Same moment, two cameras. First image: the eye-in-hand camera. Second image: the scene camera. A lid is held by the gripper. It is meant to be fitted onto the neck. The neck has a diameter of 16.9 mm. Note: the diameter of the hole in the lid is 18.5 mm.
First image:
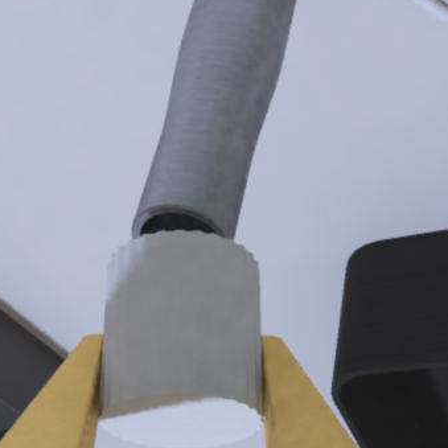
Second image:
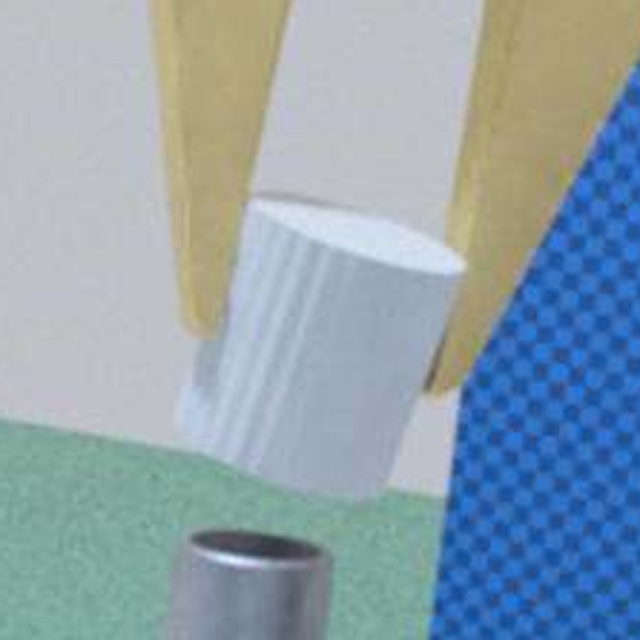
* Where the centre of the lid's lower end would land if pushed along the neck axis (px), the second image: x=269, y=538
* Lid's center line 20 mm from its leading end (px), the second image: x=341, y=275
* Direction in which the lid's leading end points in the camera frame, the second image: [-0.28, 0.90, 0.33]
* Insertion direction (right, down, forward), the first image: [0.17, -0.83, 0.53]
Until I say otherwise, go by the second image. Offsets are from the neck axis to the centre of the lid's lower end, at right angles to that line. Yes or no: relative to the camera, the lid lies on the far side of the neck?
Yes
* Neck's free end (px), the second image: x=255, y=545
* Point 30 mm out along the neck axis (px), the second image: x=288, y=259
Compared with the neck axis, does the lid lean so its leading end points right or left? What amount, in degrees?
Left, 12 deg
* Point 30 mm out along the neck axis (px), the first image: x=139, y=395
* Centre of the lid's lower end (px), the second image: x=278, y=452
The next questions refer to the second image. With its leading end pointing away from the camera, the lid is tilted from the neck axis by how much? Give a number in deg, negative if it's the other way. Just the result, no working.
7
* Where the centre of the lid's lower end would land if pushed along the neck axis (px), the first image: x=195, y=227
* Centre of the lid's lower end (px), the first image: x=183, y=271
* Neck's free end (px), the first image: x=180, y=242
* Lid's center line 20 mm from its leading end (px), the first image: x=181, y=391
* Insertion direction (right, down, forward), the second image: [-0.09, 0.98, 0.19]
